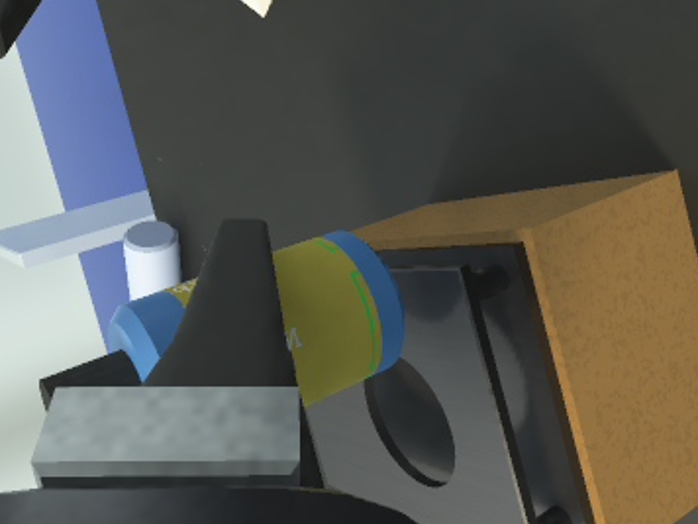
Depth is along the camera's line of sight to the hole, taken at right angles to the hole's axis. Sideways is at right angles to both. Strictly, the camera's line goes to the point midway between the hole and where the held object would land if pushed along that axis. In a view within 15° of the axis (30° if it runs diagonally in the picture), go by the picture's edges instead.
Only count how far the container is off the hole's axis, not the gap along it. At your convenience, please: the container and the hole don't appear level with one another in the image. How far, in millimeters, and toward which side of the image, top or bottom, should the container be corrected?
Toward the bottom, 23.0 mm
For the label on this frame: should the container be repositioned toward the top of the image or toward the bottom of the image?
Bottom
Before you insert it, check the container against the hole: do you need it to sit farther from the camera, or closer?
Farther
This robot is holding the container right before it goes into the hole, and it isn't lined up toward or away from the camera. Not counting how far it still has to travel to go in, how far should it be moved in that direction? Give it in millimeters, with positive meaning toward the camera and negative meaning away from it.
-17.2 mm
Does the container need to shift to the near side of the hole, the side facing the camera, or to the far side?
far
